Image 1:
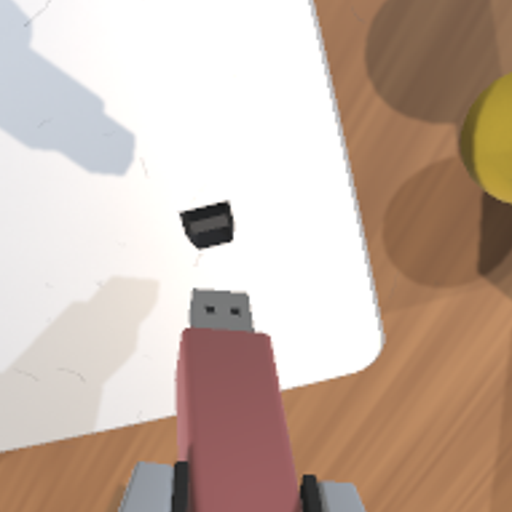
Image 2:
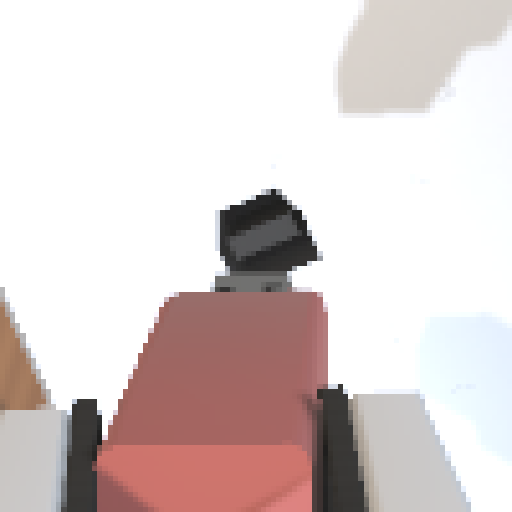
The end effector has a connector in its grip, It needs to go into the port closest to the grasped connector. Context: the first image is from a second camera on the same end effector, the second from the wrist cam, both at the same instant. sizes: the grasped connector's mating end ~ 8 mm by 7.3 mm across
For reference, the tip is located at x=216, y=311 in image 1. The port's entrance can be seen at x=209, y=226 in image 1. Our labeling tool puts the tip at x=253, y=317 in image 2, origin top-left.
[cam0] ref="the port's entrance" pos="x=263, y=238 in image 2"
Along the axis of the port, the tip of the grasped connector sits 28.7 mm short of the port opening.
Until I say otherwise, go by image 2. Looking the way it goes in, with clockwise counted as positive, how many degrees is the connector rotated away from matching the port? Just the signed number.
+21
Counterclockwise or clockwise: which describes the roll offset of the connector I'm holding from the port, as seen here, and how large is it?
Clockwise, 21°.
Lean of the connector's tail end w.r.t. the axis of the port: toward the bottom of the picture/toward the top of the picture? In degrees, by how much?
0°
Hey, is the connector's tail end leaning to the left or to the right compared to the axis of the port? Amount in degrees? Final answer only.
0°
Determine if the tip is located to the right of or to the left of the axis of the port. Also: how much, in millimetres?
Right, 1 mm
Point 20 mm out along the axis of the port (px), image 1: x=216, y=286
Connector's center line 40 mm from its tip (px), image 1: x=237, y=497
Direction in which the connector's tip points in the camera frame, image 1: [-0.02, -0.43, 0.90]
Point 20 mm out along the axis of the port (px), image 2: x=251, y=283
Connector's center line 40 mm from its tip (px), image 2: x=218, y=471
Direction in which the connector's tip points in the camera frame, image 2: [0.14, 0.00, 0.99]
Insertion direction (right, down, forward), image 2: [0.14, 0.00, 0.99]
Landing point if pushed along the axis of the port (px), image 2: x=269, y=247
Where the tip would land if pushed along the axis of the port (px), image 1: x=206, y=221
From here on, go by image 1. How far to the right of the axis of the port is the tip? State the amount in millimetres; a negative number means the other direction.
0
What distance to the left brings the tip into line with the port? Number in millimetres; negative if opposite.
0
